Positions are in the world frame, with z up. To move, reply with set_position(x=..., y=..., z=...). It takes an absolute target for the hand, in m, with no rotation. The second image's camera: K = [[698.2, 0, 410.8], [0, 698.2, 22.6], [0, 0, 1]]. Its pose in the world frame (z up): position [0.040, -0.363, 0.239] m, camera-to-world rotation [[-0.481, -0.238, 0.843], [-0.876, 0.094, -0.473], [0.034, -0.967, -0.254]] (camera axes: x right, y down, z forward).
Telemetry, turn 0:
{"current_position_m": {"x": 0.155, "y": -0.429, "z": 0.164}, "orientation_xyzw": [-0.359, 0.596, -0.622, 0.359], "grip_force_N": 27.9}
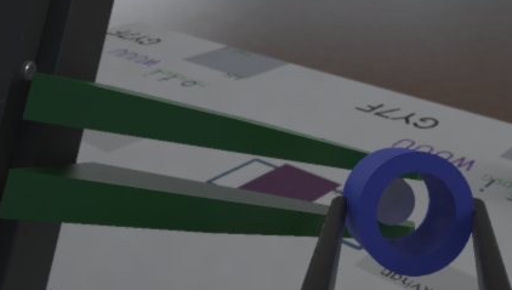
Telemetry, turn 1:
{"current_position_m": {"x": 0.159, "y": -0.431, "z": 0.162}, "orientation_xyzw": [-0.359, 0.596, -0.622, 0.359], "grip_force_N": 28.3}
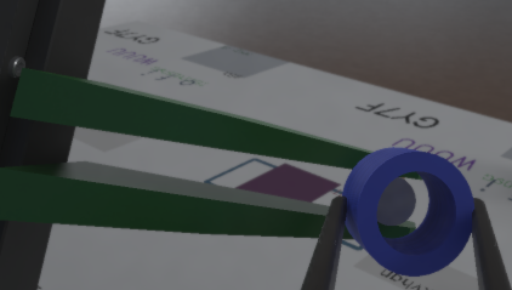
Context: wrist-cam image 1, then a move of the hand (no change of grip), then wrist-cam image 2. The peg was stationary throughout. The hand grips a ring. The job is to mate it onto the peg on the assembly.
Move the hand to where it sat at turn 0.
set_position(x=0.155, y=-0.429, z=0.164)

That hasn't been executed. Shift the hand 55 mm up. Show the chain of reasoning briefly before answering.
Now at {"x": 0.159, "y": -0.431, "z": 0.162}
Move by {"x": 0.000, "y": 0.000, "z": 0.055}
x: 0.159 + 0.000 = 0.159
y: -0.431 + 0.000 = -0.431
z: 0.162 + 0.055 = 0.217
So: set_position(x=0.159, y=-0.431, z=0.217)

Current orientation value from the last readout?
[-0.359, 0.596, -0.622, 0.359]
